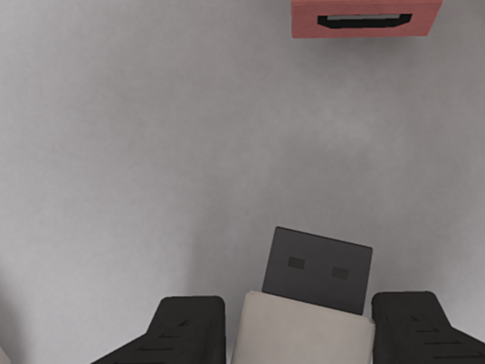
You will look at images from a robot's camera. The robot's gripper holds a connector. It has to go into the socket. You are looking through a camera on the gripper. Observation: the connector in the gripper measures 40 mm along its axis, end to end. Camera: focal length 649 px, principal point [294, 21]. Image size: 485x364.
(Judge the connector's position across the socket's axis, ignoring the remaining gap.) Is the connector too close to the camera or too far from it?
Too far
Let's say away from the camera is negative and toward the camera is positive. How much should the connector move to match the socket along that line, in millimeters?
+4.9 mm
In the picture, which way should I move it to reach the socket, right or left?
right
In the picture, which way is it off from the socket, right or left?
left
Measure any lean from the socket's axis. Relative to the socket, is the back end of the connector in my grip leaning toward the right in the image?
No
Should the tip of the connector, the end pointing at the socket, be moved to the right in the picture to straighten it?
No
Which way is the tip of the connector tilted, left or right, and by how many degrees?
Right, 13 degrees
